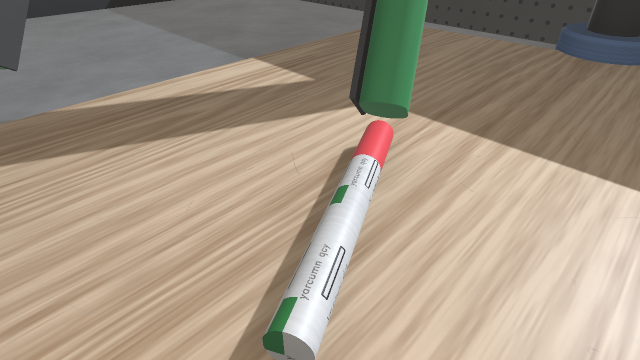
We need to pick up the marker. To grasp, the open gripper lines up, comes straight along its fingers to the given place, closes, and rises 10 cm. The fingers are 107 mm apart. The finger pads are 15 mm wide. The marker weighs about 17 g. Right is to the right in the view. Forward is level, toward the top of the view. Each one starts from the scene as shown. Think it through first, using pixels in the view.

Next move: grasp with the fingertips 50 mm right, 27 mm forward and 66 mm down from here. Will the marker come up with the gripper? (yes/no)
Open fingertips: (220, 193) and (476, 244)
Their height above the table: 9 mm
Way in: clear.
The fingers overlap it by 14 mm from their tips.
Width at the pads: 15 mm
Once gripped, the pads press on it head-on.
Weight: about 17 g
Center of mass: (349, 204)
The pads can hold that.
Answer: yes

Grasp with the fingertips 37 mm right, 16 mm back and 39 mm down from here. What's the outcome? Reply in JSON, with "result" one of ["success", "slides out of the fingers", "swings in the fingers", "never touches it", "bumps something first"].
Open fingertips: (134, 204) and (508, 286)
Their height above the table: 36 mm
Way in: clear.
Between the pads: nothing. They close 19 mm short of it.
Answer: {"result": "never touches it"}
